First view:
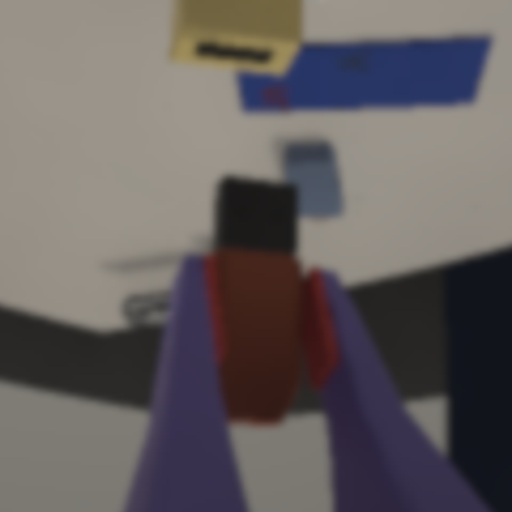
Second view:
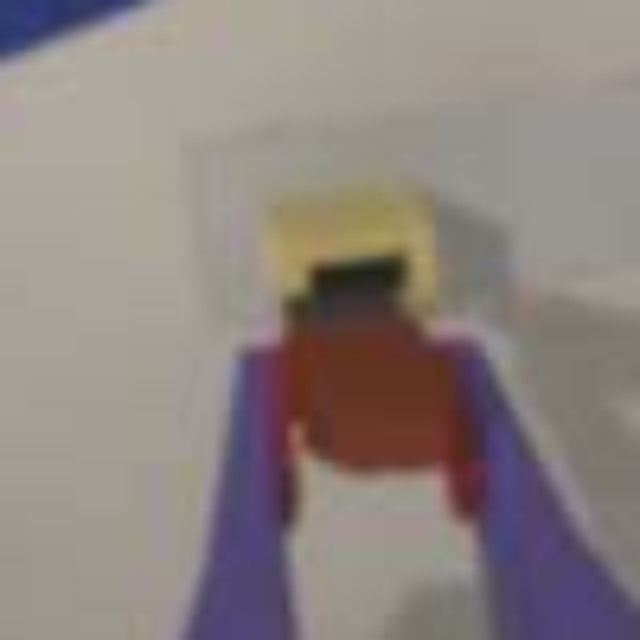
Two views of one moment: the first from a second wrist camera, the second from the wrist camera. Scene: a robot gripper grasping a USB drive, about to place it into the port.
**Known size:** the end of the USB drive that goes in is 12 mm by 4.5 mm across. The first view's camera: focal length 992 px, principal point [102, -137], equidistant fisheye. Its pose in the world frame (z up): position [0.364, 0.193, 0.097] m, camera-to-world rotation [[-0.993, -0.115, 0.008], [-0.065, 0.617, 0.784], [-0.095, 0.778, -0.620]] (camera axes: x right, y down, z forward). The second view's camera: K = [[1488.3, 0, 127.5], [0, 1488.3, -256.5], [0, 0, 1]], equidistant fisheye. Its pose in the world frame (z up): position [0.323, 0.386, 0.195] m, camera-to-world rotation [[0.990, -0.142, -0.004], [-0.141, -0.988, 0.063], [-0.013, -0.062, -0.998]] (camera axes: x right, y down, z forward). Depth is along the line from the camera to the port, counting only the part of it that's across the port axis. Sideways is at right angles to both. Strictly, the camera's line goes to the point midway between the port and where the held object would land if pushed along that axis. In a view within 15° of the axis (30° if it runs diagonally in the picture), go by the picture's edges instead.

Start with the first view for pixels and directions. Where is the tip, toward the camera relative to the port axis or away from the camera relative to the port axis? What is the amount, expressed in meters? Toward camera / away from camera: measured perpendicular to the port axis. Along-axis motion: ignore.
Away, 0.0040 m

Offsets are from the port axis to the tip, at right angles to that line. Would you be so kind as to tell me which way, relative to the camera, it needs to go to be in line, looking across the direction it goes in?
Toward the camera

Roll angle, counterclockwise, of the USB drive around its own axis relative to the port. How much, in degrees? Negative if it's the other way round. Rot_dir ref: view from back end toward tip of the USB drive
-6
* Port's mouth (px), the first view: [234, 53]
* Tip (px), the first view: [256, 183]
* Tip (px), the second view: [338, 312]
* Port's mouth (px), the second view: [359, 278]
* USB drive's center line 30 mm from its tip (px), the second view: [380, 416]
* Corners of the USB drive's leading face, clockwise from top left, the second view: [282, 293], [395, 290], [393, 329], [281, 333]
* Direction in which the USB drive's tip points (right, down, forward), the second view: [0.01, 0.06, 1.00]
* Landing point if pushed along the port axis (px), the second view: [317, 259]
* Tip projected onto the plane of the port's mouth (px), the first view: [259, 65]
